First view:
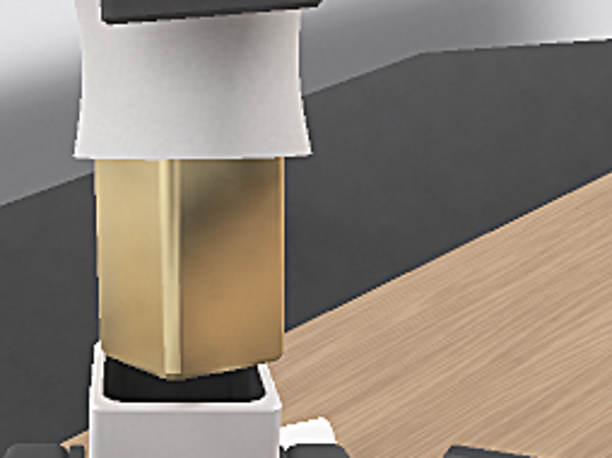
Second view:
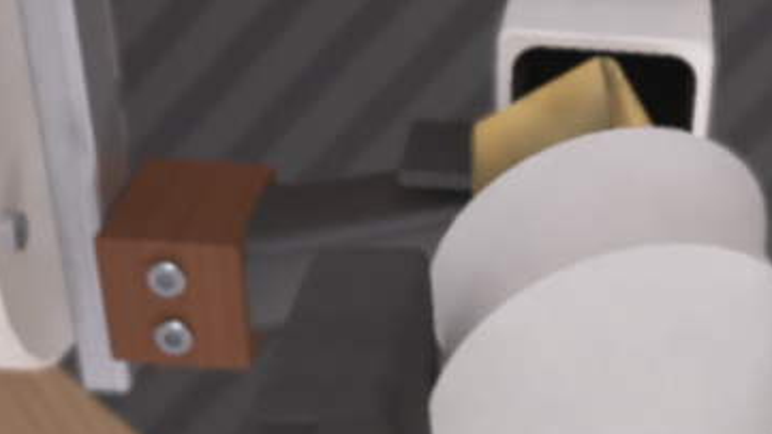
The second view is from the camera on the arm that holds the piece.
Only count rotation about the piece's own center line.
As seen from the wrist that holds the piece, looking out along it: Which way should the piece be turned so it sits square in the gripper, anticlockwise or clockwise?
Clockwise
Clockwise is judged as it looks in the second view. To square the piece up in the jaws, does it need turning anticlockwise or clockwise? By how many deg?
27.6° clockwise
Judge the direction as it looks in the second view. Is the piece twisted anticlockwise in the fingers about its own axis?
Yes
